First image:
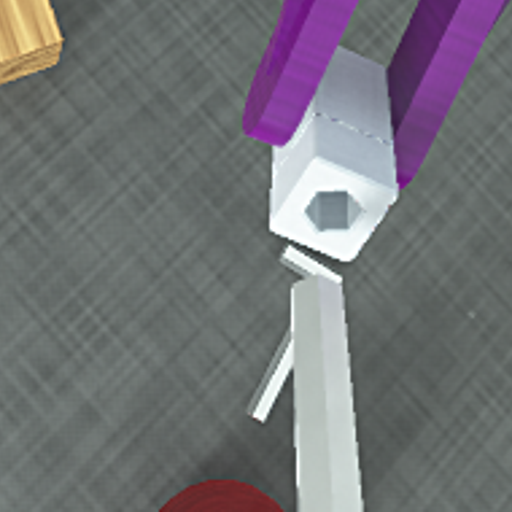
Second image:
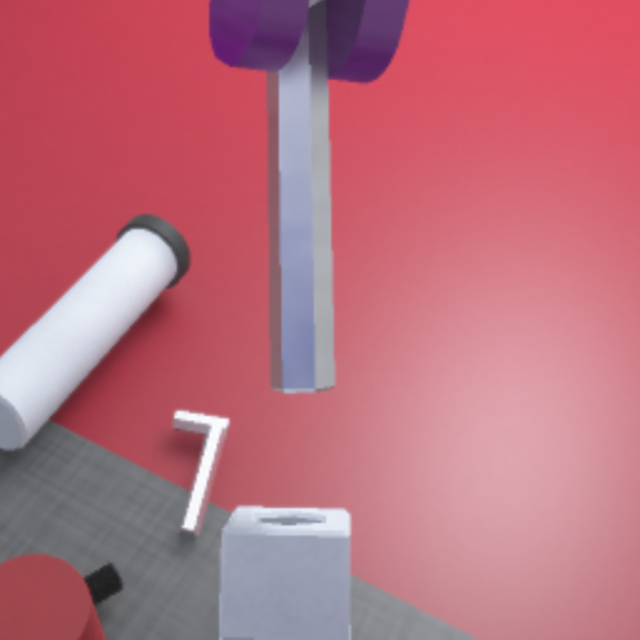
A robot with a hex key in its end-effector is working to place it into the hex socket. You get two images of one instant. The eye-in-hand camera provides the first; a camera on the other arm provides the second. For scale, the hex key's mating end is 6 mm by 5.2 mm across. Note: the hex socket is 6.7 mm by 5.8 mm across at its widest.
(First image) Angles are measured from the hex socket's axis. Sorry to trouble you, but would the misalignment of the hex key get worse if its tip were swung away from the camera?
Yes

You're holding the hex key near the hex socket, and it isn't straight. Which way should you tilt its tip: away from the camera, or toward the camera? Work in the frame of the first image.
toward

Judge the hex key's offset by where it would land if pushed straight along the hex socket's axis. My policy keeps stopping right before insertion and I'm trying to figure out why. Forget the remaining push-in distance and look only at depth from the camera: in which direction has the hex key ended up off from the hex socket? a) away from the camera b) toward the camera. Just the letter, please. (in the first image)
a

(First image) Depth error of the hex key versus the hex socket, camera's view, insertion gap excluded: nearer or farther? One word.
farther
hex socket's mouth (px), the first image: (333, 213)
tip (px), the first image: (316, 293)
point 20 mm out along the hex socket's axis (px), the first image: (335, 354)
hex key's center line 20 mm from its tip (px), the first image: (326, 454)
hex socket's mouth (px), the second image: (288, 518)
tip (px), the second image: (302, 390)
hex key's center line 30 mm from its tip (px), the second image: (297, 70)
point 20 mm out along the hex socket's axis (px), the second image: (291, 285)
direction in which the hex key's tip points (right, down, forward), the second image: [0.01, 0.98, -0.21]
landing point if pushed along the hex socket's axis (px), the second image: (301, 514)
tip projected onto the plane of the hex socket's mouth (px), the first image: (316, 223)
